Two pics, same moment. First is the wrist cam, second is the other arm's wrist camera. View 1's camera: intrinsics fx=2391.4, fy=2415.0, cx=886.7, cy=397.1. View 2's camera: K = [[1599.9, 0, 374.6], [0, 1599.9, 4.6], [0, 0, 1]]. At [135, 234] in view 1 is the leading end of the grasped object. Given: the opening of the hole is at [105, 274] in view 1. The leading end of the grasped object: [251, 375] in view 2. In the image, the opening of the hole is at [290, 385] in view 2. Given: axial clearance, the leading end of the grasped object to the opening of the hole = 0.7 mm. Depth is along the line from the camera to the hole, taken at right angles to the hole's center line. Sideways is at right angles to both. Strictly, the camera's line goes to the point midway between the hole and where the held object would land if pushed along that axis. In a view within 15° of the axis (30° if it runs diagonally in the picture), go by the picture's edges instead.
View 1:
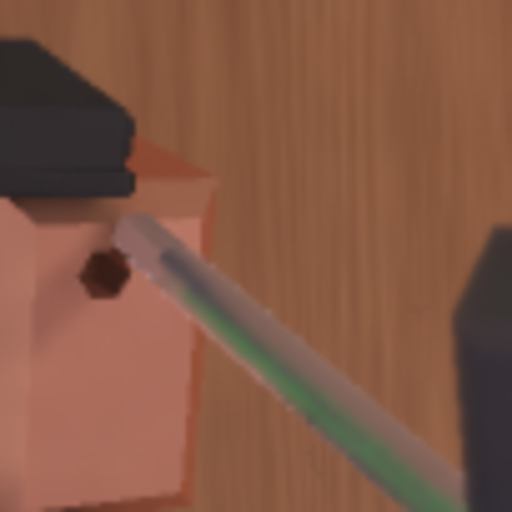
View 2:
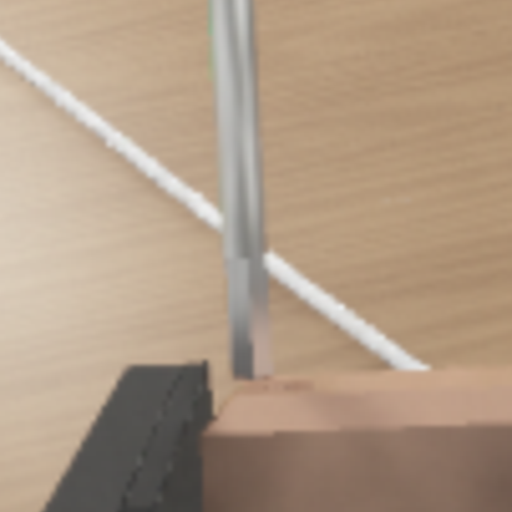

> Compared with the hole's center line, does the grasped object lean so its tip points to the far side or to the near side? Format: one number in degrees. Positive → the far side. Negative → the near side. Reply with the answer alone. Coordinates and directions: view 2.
9
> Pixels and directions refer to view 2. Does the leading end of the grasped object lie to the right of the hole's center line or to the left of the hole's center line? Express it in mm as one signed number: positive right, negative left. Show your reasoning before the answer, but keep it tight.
Tip at [251, 375], hole at [290, 385]
Gap along the axis ≈ 0.7 mm
Pushed straight in, it lands at [251, 384]
Its miss has a component of 38.3 px left
Scale that way ≈ 12.42 px/mm
Offset = 38.3 / 12.42 = 3.1 mm
=> -3.1
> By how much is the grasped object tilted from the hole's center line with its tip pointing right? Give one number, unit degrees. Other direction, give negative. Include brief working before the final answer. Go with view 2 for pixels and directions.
Tip at [251, 375]
20 mm back along its center line: [238, 131]
If it were straight, that would be at [244, 129]
The difference has a component of 5.7 px left
At about 12.28 px/mm, that's 5.7 / 12.28 = 0.5 mm
Its tail end leans asin(0.5 / 20) = 1° that way, so its tip points right
=> 1
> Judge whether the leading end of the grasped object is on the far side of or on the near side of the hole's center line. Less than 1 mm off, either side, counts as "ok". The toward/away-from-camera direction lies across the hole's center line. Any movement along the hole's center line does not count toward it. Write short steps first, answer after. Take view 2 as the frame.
View 2: tip at [251, 375], hole at [290, 385]
View 1: tip at [135, 234], hole at [105, 274]
Let g be the gap along the axis, d the offset away from view 2's camera, and s the offset to the right in view 2
s ≈ -3.1 mm
In view 2 it looks 0.9 mm out along the axis: 0.99 g + 0.12 d = 0.9
In view 1 it looks 0.1 mm out along the axis: 0.52 g + 0.68 d + 0.51 s = 0.1
Solving: g = 0.7 mm, d = 2.0 mm
=> far side
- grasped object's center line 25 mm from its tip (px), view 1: [253, 336]
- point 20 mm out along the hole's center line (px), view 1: [239, 358]
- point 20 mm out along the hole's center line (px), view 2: [282, 135]
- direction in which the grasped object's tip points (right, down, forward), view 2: [0.05, 1.00, 0.05]
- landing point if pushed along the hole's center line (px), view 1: [131, 231]
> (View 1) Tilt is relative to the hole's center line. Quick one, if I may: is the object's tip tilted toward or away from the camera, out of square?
Away
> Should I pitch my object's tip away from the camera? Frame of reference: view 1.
No.
